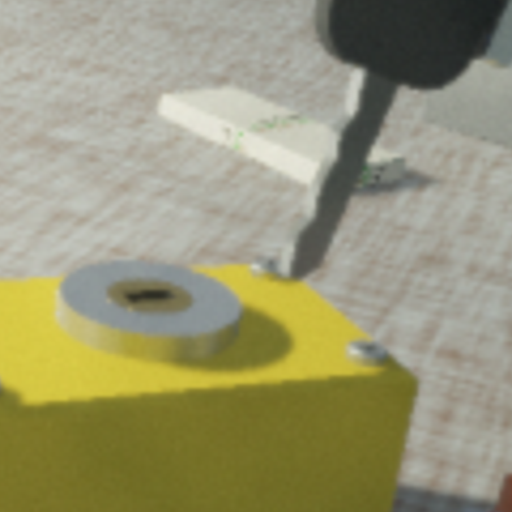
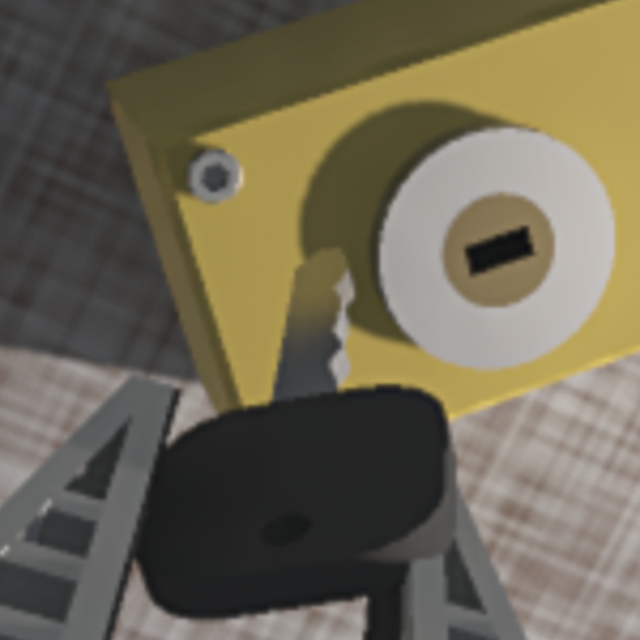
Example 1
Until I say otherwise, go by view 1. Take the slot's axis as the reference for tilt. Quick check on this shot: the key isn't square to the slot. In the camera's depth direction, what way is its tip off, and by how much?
Toward the camera, 15°
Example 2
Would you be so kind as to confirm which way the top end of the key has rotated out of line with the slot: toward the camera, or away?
Away
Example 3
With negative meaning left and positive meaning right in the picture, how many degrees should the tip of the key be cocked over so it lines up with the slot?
14°
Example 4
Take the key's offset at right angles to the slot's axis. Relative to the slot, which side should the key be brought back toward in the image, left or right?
Left
